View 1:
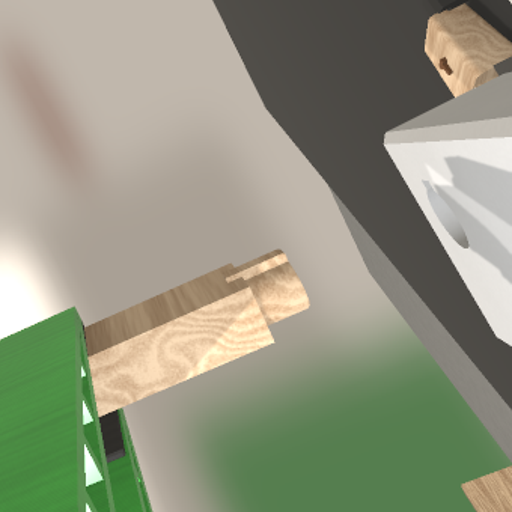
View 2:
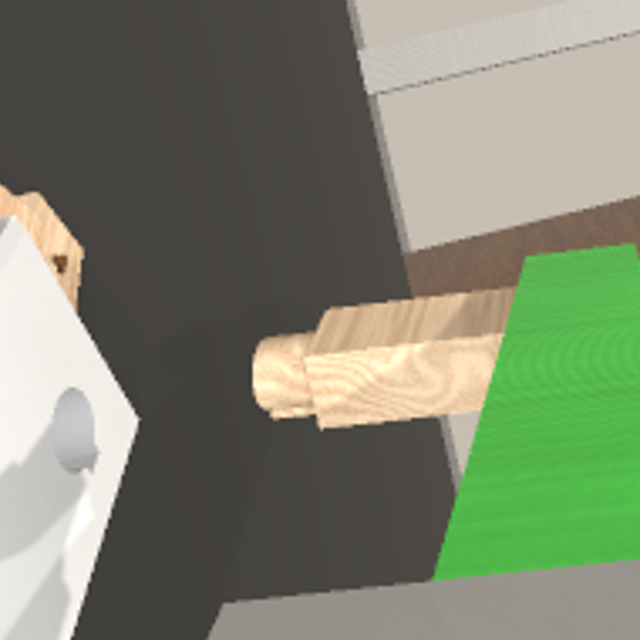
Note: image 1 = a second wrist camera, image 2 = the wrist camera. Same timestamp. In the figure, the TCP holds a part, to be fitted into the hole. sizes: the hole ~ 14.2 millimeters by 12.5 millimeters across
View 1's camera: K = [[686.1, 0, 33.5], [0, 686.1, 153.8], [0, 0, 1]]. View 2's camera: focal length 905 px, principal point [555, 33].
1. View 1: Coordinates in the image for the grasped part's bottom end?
[296, 281]
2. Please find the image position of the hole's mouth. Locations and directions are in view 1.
[447, 218]
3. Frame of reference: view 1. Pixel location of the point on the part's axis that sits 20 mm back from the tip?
[202, 322]
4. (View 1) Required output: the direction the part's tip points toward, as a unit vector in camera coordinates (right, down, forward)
[0.90, -0.43, -0.10]
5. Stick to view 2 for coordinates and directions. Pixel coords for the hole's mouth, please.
[74, 429]
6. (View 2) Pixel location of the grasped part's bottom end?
[265, 373]
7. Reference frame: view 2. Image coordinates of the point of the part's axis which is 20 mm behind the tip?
[389, 359]
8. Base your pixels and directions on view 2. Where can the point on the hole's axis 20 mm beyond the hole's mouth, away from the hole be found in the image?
[202, 397]
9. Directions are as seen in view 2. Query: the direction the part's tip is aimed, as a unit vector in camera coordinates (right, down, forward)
[-0.99, 0.13, 0.04]
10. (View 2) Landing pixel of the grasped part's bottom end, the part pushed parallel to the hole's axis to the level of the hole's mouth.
[80, 420]
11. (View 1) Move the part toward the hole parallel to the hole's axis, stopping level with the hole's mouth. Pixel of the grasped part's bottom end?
[441, 214]
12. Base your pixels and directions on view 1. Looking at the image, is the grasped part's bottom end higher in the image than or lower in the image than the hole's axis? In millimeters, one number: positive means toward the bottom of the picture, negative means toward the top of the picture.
-1.0
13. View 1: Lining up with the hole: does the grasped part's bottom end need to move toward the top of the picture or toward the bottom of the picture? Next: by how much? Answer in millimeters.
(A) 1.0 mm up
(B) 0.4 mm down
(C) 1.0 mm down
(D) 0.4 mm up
C
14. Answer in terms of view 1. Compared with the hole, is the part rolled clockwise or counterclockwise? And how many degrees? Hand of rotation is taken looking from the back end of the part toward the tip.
clockwise, 15 deg
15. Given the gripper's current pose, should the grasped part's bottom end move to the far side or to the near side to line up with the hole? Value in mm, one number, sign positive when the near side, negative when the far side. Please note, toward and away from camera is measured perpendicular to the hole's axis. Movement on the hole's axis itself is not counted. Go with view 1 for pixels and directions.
2.1
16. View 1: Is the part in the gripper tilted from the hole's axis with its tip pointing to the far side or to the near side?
far side
